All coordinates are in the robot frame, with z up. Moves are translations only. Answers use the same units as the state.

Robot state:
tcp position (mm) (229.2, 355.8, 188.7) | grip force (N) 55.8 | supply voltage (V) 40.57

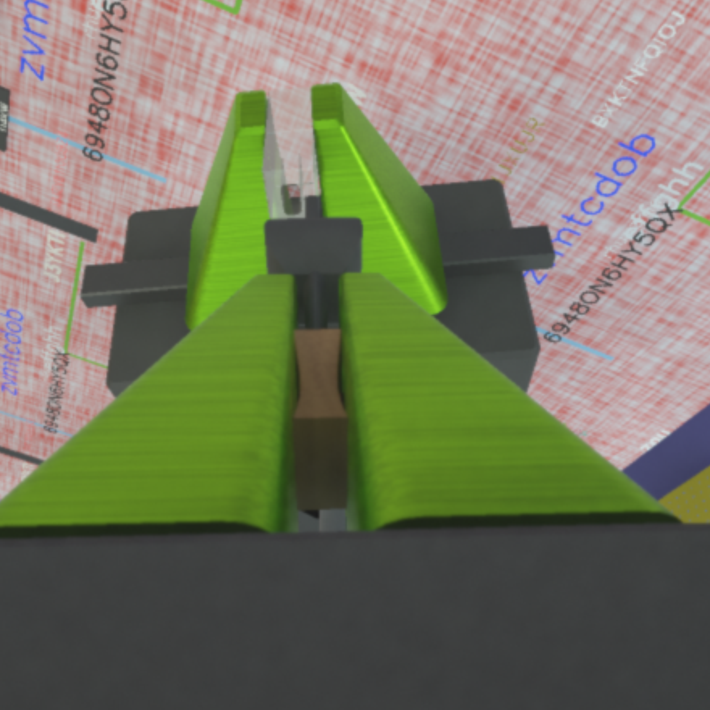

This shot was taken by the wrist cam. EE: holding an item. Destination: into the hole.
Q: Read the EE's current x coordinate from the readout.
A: 229.2
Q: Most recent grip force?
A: 55.8 N
